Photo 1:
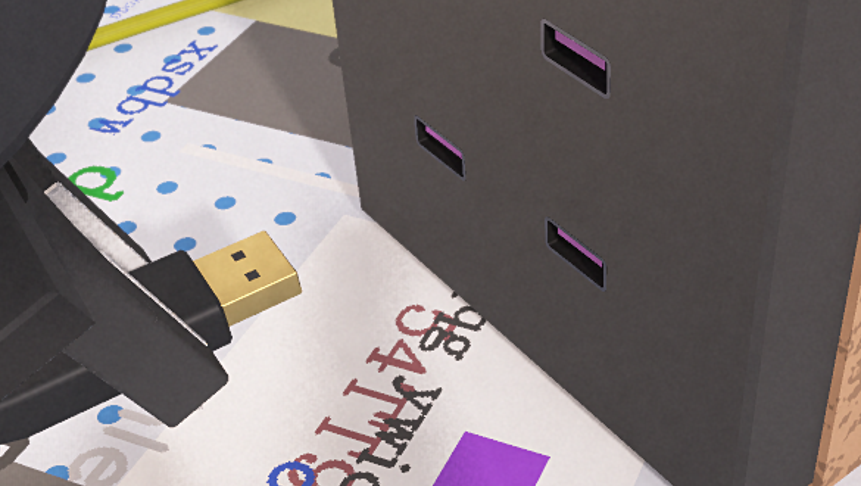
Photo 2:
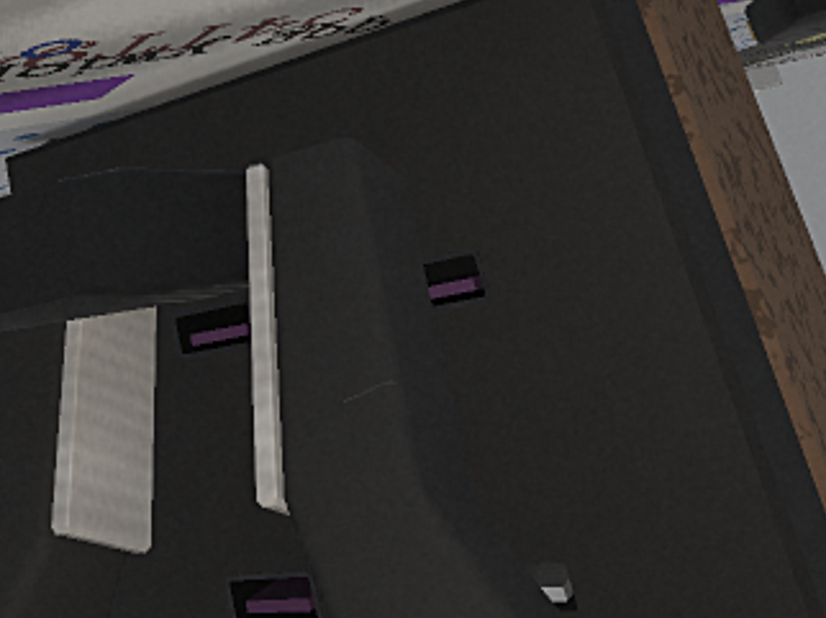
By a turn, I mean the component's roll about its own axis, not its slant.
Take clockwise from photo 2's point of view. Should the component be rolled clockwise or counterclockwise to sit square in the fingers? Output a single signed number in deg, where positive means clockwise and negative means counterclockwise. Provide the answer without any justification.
0
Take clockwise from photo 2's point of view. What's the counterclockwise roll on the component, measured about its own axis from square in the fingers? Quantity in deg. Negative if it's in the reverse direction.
0
